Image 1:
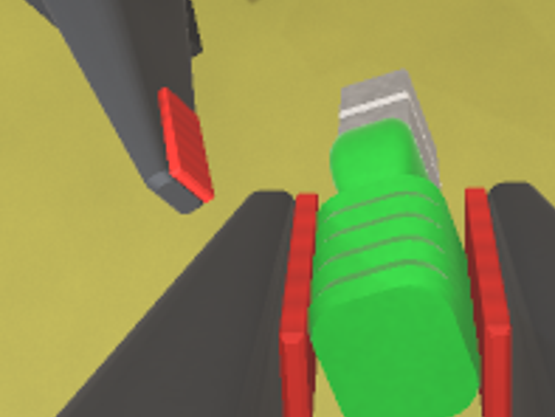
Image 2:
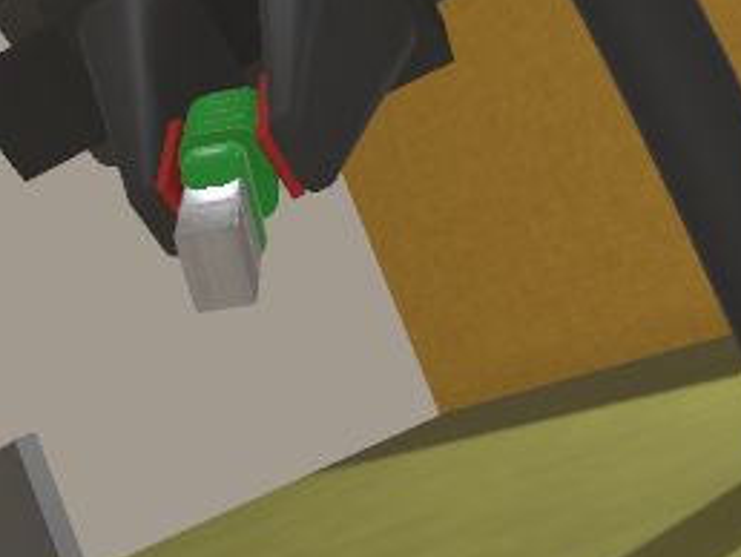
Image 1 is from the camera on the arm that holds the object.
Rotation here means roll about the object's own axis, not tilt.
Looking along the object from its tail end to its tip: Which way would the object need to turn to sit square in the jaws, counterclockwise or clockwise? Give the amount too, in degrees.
17° clockwise
